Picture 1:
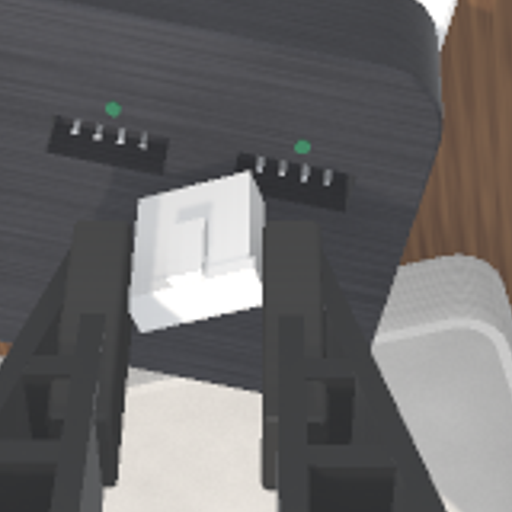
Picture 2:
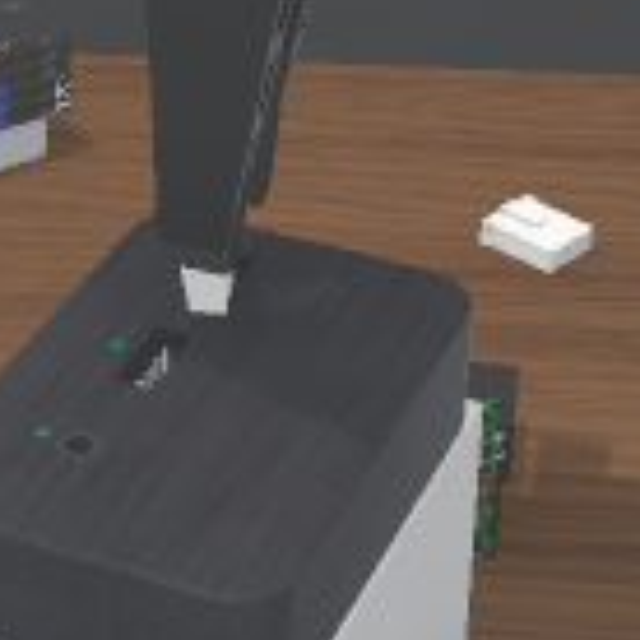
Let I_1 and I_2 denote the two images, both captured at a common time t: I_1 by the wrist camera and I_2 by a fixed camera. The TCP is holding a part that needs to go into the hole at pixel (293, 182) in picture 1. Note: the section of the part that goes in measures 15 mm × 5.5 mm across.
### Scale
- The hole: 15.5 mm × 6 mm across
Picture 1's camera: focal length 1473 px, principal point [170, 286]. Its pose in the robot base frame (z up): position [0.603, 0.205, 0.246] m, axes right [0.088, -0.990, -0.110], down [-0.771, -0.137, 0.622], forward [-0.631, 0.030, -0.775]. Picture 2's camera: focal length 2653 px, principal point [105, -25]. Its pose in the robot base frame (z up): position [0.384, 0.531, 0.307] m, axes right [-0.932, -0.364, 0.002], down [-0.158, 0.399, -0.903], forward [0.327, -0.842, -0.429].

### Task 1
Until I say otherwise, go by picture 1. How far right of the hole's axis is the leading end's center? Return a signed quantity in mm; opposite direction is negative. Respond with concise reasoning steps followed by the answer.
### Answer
Leading end at [201, 199], hole at [293, 182]
Gap along the axis ≈ 5.0 mm
Pushed straight in, it lands at [204, 177]
Its miss has a component of 88.1 px left
Scale that way ≈ 7.68 px/mm
Offset = 88.1 / 7.68 = 11.5 mm
So: -11.5
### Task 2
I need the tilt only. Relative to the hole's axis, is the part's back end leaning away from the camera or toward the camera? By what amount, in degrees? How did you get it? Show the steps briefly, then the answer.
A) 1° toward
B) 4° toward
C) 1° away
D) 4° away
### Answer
If it were straight, the part would be seen about 36° from end-on
It's seen about 40° from end-on
Its back end leans 40 - 36 = 4° away from the camera, so its leading end points toward the camera
So: D
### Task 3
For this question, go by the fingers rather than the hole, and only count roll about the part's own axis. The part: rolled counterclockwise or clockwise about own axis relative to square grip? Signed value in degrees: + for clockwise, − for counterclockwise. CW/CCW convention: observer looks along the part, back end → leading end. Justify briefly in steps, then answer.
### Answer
Across its leading end, its midline runs from [146, 213] to [257, 185]
Square in the fingers, that would run from [142, 199] to [260, 199]
So it's rolled about 19° counterclockwise
So: -19
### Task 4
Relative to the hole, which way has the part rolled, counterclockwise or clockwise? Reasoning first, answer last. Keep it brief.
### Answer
Across its leading end, its midline runs from [146, 213] to [257, 185]
Matched to the hole, that would run from [143, 190] to [258, 208]
So it's rolled about 30° counterclockwise
So: Counterclockwise
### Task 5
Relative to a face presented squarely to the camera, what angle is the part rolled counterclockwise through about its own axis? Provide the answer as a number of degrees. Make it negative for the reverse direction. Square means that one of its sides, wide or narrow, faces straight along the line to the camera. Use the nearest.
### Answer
+22
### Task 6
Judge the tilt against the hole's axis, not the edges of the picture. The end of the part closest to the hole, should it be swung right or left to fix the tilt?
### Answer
It should be swung right.
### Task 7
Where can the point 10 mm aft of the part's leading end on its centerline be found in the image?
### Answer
[198, 252]
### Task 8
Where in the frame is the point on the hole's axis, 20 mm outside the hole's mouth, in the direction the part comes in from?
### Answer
[285, 277]
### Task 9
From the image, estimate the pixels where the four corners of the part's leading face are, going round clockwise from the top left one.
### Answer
[139, 197], [250, 169], [263, 200], [154, 228]
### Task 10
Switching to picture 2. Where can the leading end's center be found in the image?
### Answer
[202, 287]
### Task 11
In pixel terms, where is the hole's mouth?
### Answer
[219, 277]
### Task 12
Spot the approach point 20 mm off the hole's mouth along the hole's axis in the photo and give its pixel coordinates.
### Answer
[222, 164]
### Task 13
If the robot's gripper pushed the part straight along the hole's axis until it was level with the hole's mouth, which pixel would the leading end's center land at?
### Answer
[201, 316]
